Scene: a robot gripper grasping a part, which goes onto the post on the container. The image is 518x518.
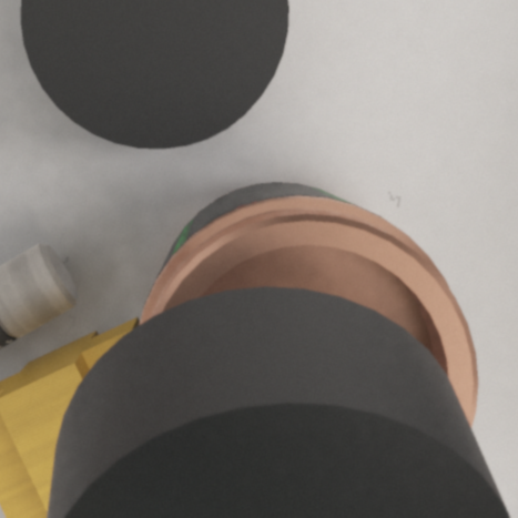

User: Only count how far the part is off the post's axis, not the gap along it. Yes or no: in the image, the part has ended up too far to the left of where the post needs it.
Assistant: Yes
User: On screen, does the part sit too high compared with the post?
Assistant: No
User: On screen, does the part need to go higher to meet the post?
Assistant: Yes
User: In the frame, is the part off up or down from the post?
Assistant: down
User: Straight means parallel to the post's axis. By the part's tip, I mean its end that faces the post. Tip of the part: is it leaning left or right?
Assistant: Left.
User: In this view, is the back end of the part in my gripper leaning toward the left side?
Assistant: No
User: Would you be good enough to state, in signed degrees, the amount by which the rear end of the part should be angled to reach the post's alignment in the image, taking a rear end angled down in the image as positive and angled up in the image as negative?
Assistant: -21°
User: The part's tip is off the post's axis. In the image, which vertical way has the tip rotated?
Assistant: Up
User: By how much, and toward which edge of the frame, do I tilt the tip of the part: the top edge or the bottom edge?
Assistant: 21° toward the bottom edge
